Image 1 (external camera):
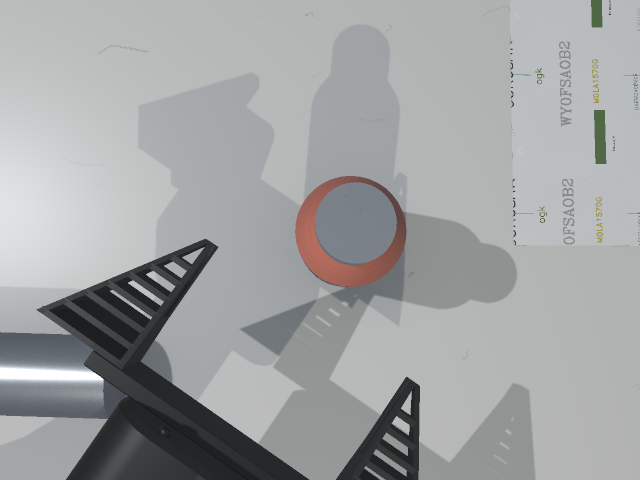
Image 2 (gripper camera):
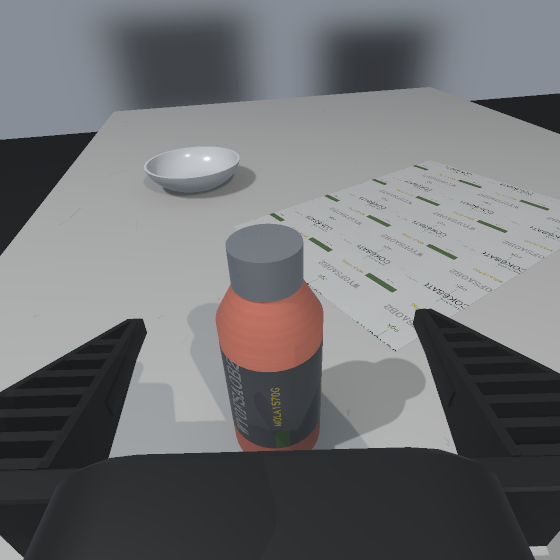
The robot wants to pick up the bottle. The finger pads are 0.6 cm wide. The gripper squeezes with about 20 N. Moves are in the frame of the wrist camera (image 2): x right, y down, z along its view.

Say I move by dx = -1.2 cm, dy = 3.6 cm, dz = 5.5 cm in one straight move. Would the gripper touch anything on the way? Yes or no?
No

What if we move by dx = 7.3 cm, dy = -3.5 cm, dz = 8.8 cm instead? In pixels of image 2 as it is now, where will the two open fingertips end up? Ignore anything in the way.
(341, 239) and (496, 233)

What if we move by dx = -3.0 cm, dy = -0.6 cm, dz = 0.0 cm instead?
(45, 306) and (312, 297)
